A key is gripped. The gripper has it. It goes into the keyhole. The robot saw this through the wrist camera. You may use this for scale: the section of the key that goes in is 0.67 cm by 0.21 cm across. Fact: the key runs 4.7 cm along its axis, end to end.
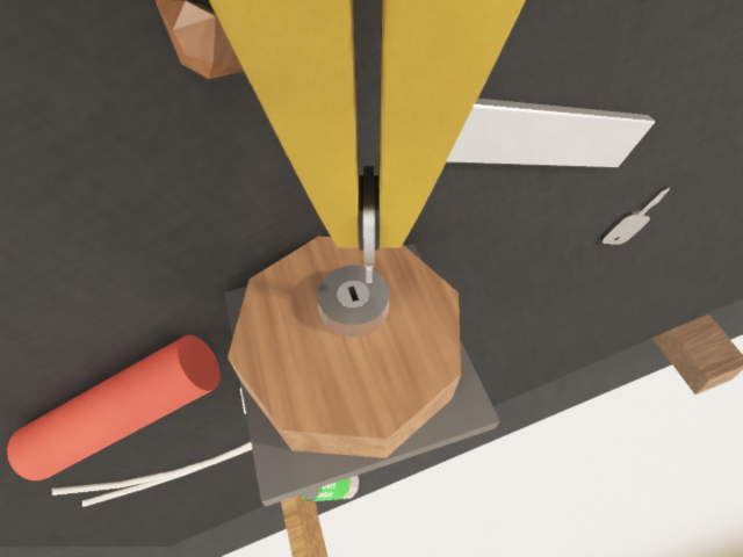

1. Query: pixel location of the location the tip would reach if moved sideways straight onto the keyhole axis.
[352, 274]
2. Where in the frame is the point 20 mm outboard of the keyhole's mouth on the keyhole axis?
[351, 263]
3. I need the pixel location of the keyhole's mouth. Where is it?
[353, 293]
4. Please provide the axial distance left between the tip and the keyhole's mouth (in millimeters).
13.2 mm
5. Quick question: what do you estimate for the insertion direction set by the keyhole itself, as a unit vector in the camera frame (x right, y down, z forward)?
[0.00, 0.58, 0.82]
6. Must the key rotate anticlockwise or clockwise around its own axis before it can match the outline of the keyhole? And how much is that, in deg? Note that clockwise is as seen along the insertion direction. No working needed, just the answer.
Anticlockwise, 18°
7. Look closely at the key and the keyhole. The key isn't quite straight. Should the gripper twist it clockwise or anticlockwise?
anticlockwise
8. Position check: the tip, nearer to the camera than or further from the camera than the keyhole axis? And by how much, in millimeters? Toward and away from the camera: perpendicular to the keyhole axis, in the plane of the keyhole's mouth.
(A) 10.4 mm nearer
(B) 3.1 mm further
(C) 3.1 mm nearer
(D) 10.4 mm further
C
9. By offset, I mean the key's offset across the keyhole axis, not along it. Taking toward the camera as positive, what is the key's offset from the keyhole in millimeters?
3.1 mm
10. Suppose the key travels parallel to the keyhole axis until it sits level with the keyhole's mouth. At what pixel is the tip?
[369, 299]
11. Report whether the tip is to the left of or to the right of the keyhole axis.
Right
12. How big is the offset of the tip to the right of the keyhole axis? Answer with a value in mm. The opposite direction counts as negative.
6.3
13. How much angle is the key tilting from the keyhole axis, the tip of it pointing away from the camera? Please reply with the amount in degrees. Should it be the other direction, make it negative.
0
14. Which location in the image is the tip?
[369, 280]
